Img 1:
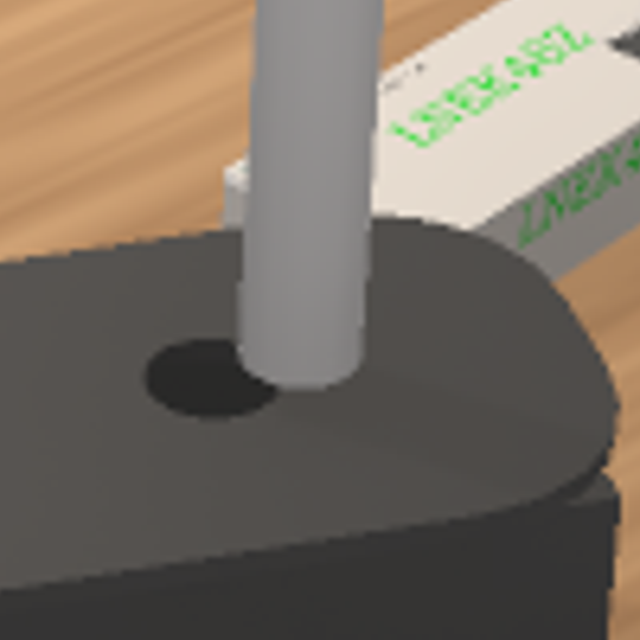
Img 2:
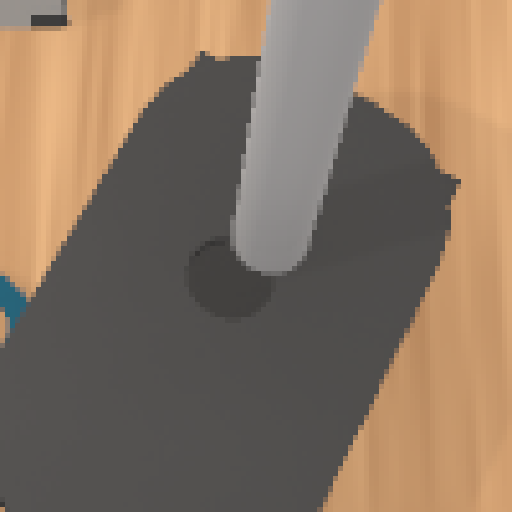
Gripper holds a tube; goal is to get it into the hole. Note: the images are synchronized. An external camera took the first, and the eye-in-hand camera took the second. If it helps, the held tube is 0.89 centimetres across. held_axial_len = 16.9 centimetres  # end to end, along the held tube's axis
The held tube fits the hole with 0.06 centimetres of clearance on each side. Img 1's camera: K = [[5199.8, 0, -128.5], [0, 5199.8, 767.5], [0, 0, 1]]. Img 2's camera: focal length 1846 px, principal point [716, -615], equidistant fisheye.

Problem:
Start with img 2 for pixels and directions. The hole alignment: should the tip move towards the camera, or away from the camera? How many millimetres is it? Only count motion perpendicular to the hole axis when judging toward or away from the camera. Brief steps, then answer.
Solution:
Img 2: tip at [270, 238], hole at [230, 277]
Img 1: tip at [299, 352], hole at [212, 378]
Let g be the gap along the axis, d the offset away from img 2's camera, and s the offset to the right in img 2
s ≈ 3.6 mm
In img 2 it looks 5.5 mm out along the axis: 0.27 g + 0.96 d - 0.03 s = 5.5
In img 1 it looks 2.1 mm out along the axis: 0.82 g + 0.32 d - 0.47 s = 2.1
Solving: g = 2.6 mm, d = 5.1 mm
Final answer: Towards, 5.1 mm

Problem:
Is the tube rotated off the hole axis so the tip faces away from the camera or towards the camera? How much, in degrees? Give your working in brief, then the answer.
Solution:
If it were straight, the tube would be seen about 17° from end-on
It's seen about 17° from end-on
Its upper end leans 17 - 17 = 0°
Final answer: 0 degrees

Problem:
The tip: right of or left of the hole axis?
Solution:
Right
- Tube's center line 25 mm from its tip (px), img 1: [316, 55]
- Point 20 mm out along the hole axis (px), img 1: [222, 145]
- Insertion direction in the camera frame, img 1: [0.01, 0.77, 0.63]
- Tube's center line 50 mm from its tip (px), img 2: [306, 81]
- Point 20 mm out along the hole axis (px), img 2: [238, 228]
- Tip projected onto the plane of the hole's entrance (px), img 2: [269, 244]
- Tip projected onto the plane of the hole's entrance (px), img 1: [298, 382]
